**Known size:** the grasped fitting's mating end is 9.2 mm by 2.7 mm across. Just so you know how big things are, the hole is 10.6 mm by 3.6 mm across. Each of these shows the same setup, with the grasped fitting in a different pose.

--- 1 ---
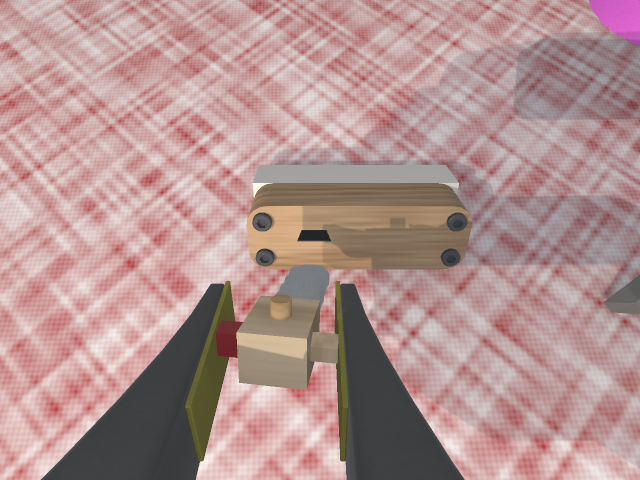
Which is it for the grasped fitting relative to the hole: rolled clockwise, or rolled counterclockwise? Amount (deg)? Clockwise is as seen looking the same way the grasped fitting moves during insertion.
0°

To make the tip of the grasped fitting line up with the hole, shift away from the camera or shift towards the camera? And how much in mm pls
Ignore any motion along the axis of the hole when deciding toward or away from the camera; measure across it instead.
0 mm

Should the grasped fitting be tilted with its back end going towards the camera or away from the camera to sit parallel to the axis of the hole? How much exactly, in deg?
Away, 12°

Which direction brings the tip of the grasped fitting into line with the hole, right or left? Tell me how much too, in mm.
0 mm
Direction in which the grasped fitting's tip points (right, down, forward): [0.15, -0.30, 0.94]

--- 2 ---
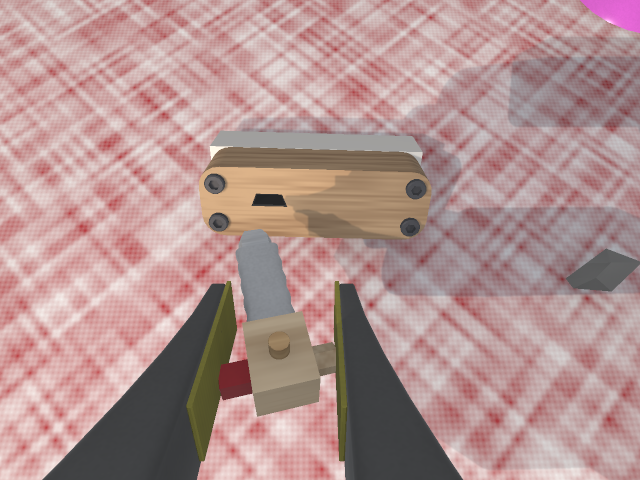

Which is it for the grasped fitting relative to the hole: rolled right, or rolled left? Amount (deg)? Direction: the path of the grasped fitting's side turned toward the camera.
Left, 2°

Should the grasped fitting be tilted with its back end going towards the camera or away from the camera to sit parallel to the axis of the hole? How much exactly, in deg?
Towards, 11°

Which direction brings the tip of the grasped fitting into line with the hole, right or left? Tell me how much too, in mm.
Right, 2 mm
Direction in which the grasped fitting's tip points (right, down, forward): [-0.25, -0.70, 0.67]

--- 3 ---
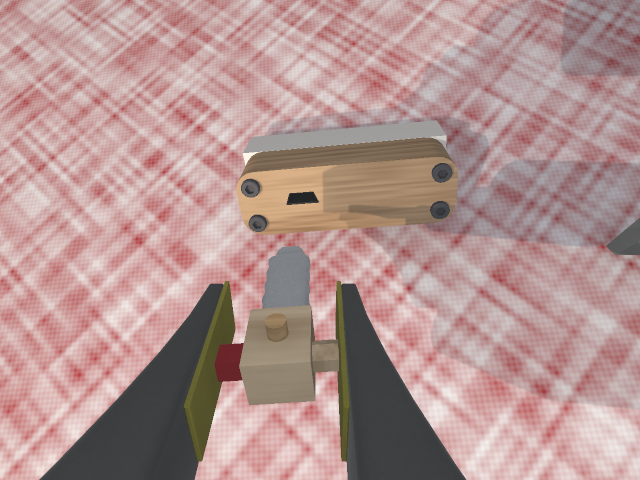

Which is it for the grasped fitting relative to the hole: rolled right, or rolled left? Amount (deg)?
Right, 1°

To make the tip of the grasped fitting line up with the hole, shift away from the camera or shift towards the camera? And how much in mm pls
Towards, 2 mm

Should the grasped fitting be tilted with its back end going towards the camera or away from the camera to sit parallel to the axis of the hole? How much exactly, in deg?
Away, 2°

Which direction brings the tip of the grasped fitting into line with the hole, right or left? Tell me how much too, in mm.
Right, 1 mm
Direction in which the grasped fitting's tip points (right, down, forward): [-0.01, -0.51, 0.86]

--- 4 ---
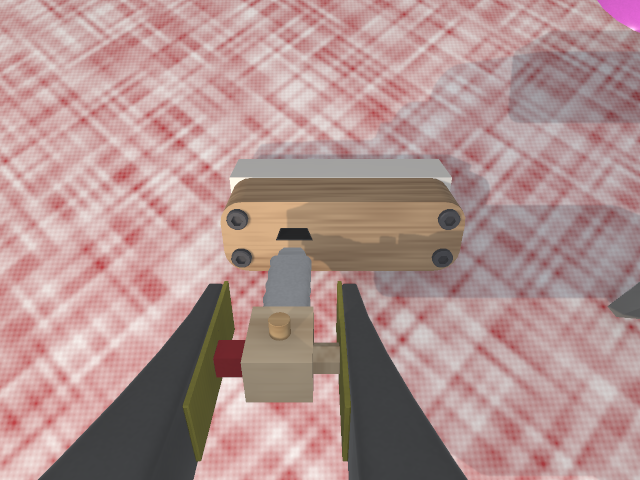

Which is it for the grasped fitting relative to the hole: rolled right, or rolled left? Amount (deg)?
0°

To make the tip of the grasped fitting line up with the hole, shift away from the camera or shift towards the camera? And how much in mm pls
0 mm

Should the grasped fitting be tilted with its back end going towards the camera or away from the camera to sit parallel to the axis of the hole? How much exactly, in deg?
0°

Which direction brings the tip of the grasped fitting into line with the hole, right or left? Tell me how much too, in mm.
0 mm
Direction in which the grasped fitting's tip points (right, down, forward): [0.00, -0.50, 0.86]

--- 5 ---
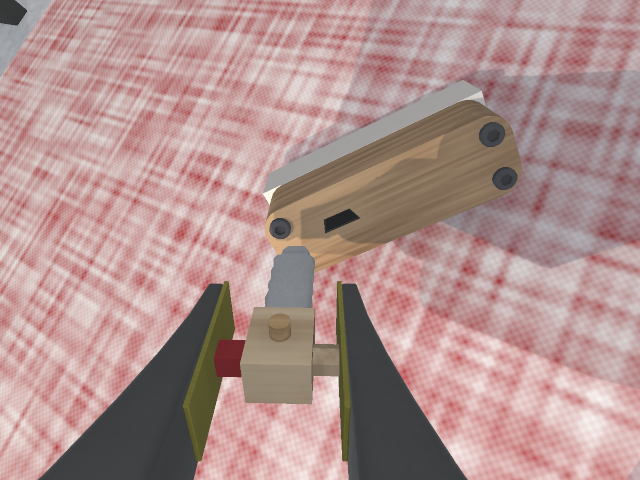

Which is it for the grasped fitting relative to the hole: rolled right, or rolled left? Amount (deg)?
Right, 26°

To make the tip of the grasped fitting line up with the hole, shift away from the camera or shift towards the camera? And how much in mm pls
Towards, 6 mm

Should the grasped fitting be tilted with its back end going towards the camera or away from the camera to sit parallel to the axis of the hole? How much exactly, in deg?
Towards, 1°

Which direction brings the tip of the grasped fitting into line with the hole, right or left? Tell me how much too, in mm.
Right, 13 mm
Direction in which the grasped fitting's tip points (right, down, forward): [0.03, -0.52, 0.86]

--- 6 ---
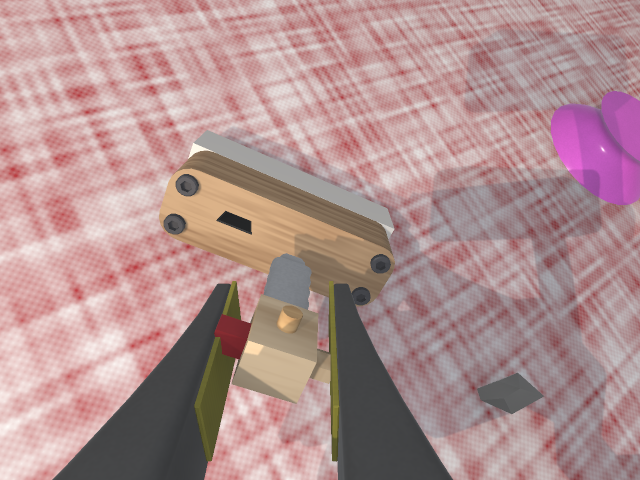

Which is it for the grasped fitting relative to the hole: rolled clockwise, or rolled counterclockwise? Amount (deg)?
Counterclockwise, 3°

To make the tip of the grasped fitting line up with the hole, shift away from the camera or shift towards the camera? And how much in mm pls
Towards, 2 mm

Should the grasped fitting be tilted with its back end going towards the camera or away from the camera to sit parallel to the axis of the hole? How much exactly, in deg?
Away, 3°

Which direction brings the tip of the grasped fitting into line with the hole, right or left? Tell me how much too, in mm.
Left, 19 mm
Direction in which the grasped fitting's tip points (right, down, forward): [0.02, -0.40, 0.91]

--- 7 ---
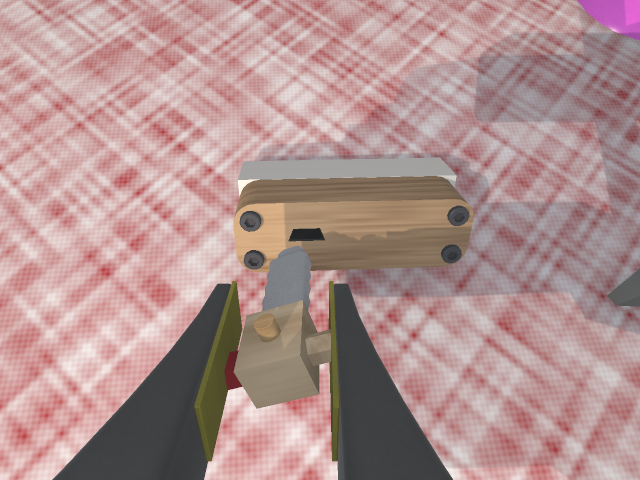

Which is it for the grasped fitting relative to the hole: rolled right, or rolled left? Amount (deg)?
Left, 19°

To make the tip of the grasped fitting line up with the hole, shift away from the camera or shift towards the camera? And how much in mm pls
0 mm

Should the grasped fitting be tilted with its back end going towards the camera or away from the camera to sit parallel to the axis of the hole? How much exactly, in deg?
0°

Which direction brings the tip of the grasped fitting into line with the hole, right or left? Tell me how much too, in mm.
Right, 5 mm
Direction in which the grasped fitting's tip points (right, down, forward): [0.00, -0.50, 0.86]

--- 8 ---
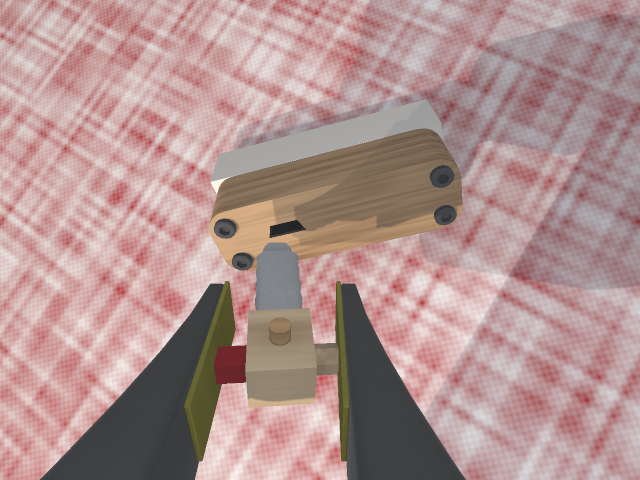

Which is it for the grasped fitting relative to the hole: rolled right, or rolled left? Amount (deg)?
Right, 17°

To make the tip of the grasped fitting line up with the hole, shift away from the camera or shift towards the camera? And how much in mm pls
Towards, 1 mm

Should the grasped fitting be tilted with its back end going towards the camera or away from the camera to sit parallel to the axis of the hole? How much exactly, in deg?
Away, 6°

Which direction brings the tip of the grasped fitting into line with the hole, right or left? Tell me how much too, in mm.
Right, 2 mm
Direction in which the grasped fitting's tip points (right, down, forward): [-0.10, -0.56, 0.82]
